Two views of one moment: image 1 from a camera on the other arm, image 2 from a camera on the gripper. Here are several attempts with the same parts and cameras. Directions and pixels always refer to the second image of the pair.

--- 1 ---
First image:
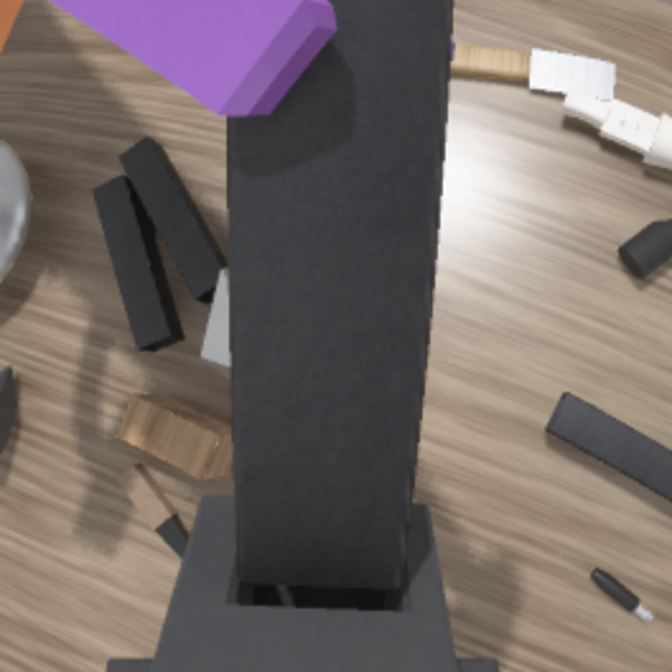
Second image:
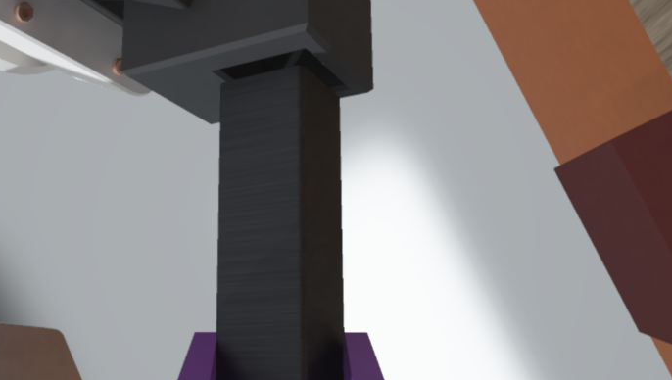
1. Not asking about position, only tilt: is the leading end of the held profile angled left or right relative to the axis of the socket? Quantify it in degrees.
Left, 0.1°
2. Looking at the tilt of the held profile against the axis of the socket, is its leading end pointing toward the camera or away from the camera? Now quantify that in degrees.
0.0°
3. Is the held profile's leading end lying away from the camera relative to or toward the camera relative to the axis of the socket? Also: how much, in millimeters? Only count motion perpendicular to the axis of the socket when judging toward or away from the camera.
Away, 0.1 mm
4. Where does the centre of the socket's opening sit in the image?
(282, 80)
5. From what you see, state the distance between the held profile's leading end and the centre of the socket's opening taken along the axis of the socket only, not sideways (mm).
2.6 mm

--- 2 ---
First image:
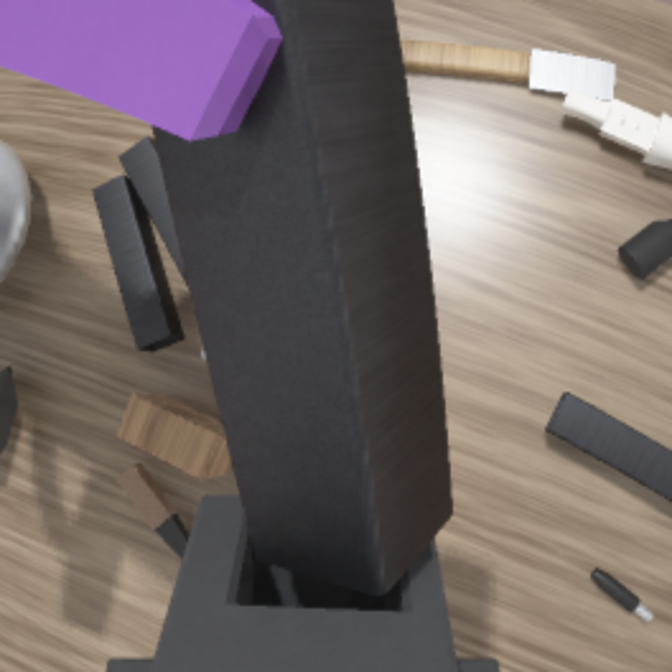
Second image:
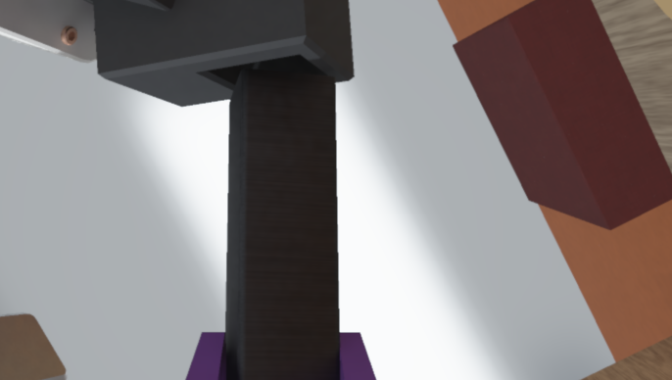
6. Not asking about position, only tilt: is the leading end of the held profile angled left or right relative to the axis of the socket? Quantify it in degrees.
Right, 3.8°
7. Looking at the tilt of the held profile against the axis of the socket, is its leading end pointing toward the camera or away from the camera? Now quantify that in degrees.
Away, 10.1°
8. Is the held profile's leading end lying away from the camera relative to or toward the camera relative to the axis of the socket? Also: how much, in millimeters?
Away, 3.8 mm
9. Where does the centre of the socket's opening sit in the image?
(267, 76)
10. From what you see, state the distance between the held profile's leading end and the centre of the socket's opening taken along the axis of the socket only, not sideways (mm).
2.6 mm

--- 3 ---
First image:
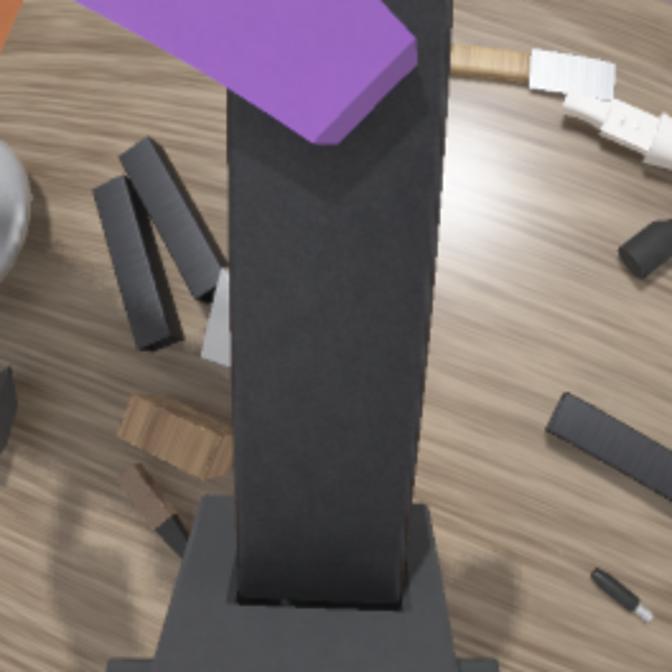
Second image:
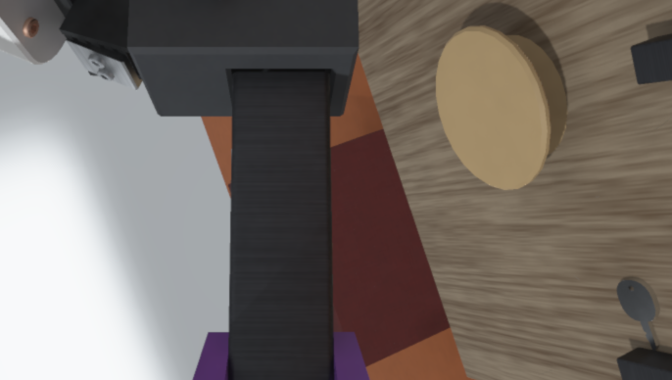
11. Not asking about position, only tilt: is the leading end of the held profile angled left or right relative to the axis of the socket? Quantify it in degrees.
0.0°
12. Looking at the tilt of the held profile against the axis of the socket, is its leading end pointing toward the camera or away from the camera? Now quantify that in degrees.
0.0°
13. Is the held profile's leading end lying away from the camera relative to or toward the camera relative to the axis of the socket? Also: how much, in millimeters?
0.0 mm
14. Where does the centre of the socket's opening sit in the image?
(281, 91)
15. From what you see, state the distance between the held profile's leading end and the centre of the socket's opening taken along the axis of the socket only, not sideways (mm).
0.2 mm

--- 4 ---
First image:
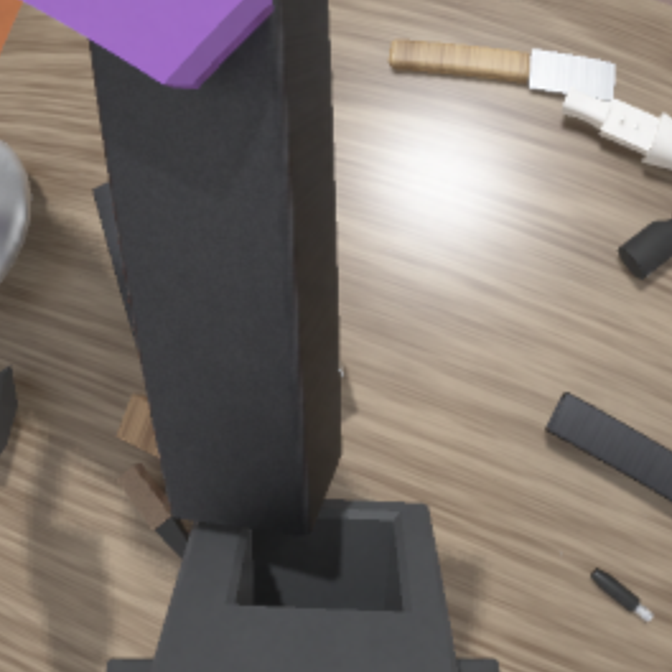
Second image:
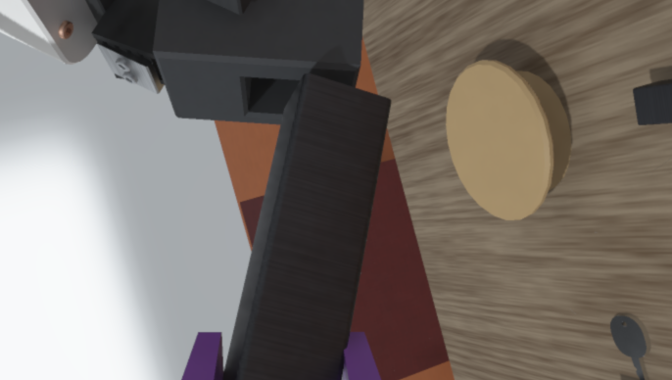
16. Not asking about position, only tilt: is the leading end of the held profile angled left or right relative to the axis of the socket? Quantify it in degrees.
Right, 7.7°
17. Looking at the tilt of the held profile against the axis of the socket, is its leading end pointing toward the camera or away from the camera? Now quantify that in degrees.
Away, 3.6°
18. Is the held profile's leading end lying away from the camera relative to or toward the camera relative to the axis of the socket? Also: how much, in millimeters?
Toward, 8.9 mm
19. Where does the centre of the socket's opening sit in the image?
(289, 101)
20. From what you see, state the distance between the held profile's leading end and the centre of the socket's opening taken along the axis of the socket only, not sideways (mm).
4.5 mm
